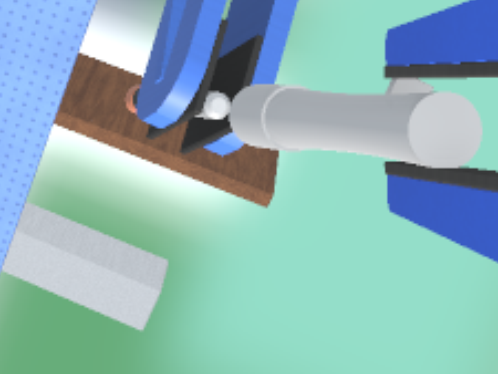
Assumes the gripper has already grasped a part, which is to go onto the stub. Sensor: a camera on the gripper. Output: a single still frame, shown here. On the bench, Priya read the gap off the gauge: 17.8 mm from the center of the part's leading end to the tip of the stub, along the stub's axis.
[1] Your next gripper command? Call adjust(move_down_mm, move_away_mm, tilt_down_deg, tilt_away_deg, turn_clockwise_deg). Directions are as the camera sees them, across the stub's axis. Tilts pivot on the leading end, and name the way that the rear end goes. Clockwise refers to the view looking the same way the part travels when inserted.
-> adjust(-1.1, -0.6, 0, -3, 0)

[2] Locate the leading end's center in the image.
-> (258, 115)

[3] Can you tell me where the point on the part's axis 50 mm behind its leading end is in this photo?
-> (431, 129)

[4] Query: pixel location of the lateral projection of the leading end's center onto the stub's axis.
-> (255, 108)

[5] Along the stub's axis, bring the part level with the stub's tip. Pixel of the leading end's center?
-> (221, 112)

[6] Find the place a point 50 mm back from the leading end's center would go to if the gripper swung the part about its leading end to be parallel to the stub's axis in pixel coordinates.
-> (411, 130)

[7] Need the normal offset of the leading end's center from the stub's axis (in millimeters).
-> 1 mm
